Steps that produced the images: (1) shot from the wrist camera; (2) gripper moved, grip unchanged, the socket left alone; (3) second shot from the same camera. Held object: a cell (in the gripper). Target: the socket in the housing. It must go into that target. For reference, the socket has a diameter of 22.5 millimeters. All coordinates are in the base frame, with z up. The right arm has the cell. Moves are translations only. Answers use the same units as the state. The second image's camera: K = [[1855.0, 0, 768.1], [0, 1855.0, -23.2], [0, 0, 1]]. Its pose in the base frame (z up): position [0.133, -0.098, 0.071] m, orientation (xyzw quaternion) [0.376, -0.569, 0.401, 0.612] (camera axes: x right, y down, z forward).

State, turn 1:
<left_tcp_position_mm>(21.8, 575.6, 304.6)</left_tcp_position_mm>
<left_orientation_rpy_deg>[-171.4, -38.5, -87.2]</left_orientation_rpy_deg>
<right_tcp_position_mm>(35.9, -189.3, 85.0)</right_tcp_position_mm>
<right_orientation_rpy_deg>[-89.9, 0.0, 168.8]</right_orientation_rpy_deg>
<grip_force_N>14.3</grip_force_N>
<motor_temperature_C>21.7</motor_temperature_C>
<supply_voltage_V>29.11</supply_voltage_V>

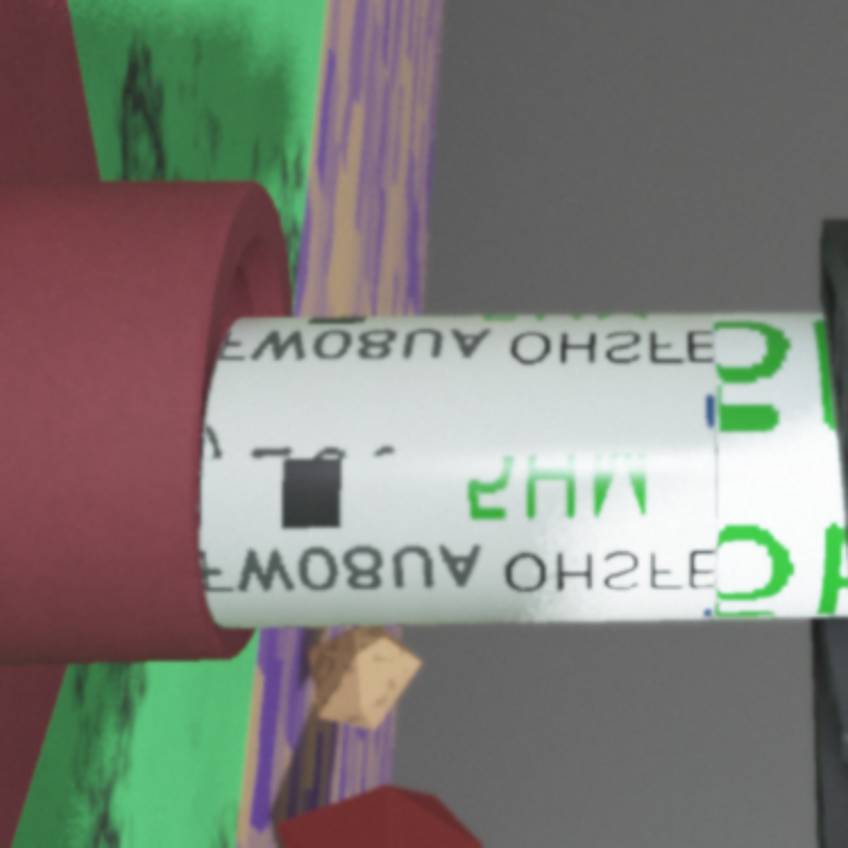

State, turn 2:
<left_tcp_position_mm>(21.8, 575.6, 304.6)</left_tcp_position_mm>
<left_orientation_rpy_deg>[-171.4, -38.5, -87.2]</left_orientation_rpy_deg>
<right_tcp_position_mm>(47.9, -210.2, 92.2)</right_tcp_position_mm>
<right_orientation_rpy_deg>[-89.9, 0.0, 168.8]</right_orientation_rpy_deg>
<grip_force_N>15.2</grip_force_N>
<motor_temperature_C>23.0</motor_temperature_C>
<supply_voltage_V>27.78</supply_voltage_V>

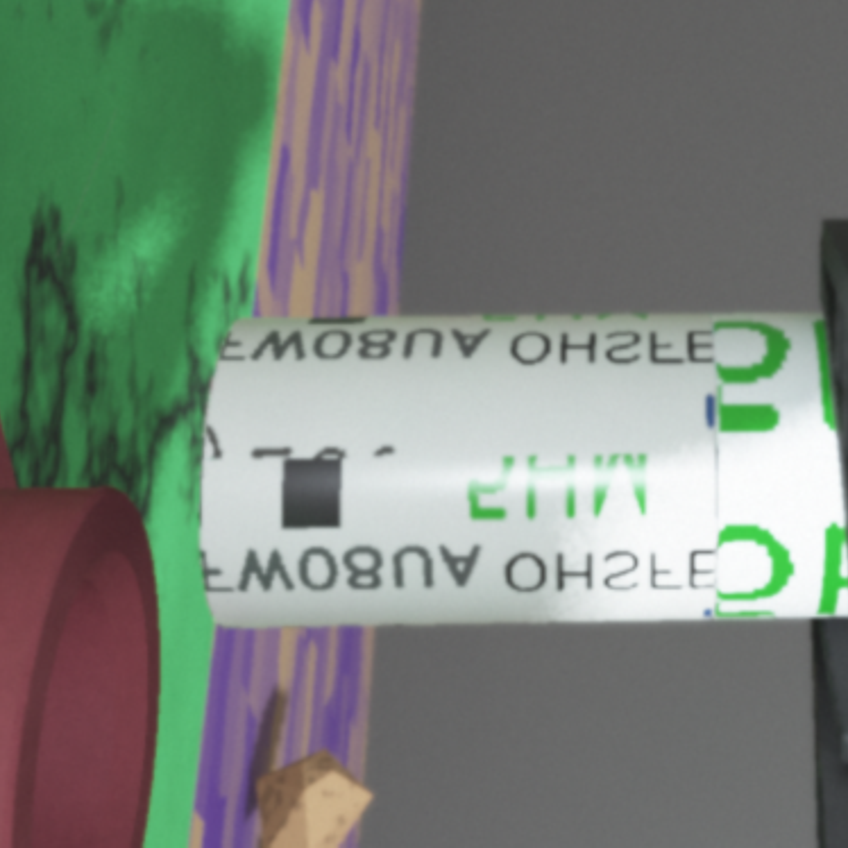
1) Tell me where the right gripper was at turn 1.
(35.9, -189.3, 85.0)

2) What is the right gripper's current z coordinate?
92.2 mm

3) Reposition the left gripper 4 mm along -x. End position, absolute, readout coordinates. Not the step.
(17.8, 575.6, 304.6)
